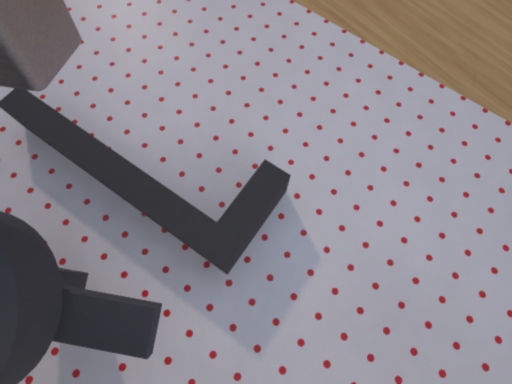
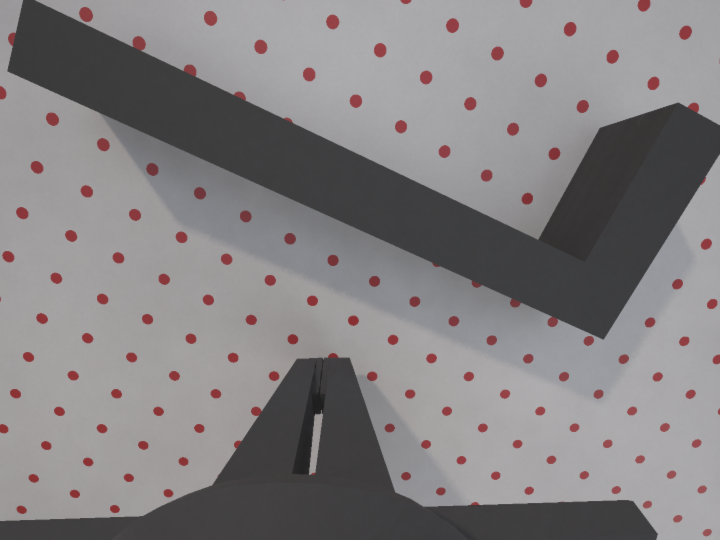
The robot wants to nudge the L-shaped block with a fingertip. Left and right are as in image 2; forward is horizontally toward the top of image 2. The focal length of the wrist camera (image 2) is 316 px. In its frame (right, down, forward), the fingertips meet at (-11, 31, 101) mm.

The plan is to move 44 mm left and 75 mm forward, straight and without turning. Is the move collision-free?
No
